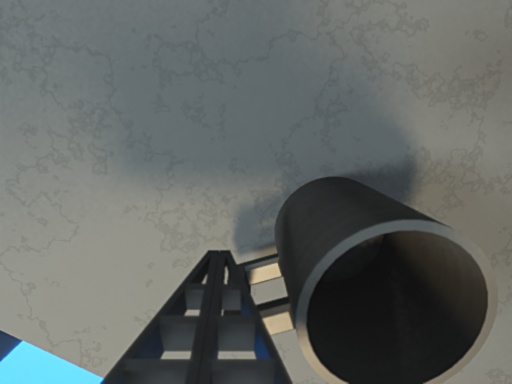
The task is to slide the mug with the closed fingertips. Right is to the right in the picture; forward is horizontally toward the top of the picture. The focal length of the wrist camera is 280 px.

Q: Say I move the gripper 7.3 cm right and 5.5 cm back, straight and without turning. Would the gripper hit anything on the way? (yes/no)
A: yes

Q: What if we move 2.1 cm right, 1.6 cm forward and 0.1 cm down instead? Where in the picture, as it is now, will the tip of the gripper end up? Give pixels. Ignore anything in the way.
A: (271, 214)

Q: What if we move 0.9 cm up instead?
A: (217, 265)

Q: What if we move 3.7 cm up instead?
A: (206, 315)

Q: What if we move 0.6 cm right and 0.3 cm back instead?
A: (233, 261)

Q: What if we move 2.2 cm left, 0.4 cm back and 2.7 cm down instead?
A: (179, 237)

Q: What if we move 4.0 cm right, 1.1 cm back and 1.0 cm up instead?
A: (323, 292)

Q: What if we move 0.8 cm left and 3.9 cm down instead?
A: (211, 222)
